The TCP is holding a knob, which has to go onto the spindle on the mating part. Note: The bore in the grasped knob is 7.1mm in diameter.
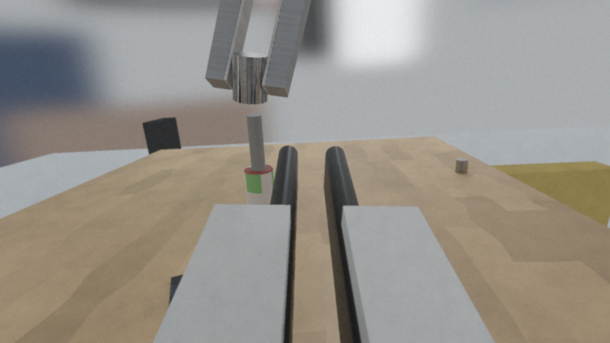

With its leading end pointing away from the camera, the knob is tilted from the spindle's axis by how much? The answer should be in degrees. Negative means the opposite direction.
8
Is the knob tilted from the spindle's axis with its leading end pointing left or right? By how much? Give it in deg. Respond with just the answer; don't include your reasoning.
5° left
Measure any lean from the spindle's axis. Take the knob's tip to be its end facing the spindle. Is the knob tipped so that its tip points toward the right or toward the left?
Its tip points toward the left.
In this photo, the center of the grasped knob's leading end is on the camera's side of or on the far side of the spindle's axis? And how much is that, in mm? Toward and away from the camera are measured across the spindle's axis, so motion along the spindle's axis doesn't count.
Hard to tell from this view: somewhere between 10 mm to the camera's side and 1 mm to the far side. I'd look again from closer, or from another side.
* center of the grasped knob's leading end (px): (250, 99)
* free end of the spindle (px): (253, 115)
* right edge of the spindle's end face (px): (261, 114)
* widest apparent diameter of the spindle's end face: 15 px
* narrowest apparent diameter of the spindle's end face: 3 px
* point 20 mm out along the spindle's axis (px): (249, 68)
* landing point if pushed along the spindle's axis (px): (251, 115)
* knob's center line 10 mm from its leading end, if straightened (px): (248, 75)
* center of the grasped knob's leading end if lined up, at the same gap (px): (252, 99)
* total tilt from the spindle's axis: 10°
